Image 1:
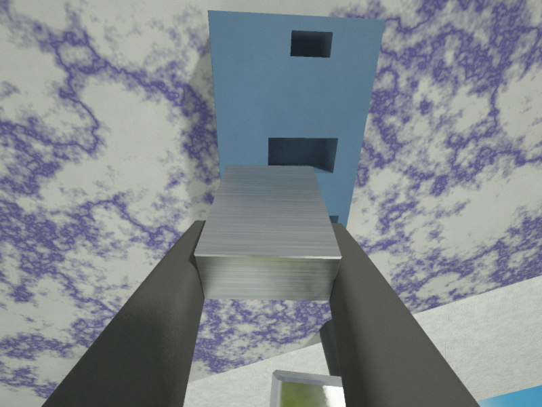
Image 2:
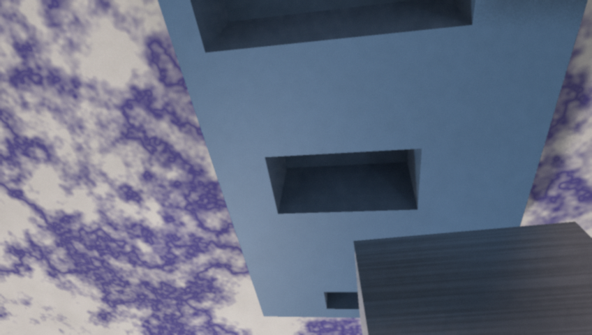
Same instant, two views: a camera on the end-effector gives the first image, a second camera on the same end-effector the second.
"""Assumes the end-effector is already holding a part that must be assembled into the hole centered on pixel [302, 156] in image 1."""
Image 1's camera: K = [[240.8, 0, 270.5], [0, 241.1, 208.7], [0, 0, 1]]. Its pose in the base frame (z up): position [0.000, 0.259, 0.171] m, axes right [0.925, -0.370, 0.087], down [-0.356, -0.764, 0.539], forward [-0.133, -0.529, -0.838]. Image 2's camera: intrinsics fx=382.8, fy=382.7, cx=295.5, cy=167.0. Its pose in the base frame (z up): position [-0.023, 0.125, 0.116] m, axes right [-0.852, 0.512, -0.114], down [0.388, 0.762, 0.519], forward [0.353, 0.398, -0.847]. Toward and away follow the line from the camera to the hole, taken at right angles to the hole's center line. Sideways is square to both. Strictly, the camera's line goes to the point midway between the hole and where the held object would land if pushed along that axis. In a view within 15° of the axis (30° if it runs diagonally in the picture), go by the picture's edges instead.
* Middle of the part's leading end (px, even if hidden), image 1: (269, 183)
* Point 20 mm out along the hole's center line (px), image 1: (308, 163)
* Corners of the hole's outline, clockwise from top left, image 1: (268, 137), (338, 138), (333, 173), (267, 173)
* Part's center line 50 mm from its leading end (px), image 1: (268, 245)
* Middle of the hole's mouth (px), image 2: (343, 184)
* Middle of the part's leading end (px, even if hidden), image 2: (457, 269)
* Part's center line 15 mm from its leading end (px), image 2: (483, 323)
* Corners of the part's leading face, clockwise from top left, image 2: (355, 241), (570, 222), (552, 296), (361, 310)
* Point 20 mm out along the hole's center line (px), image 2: (343, 228)
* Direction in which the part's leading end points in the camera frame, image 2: [0.03, -0.47, 0.88]
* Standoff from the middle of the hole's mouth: 3.97 cm
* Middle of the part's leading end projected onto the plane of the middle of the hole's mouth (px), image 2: (428, 166)
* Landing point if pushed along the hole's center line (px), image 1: (264, 164)

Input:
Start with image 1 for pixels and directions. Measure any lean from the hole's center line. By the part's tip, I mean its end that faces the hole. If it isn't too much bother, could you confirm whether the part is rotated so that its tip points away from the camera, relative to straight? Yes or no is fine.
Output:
No

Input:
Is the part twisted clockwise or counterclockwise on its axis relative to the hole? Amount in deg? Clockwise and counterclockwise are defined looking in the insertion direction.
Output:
0 degrees

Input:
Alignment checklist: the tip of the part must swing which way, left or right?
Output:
left

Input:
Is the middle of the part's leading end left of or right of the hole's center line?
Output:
Left

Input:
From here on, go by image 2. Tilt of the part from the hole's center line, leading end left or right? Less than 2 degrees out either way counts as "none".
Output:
Left
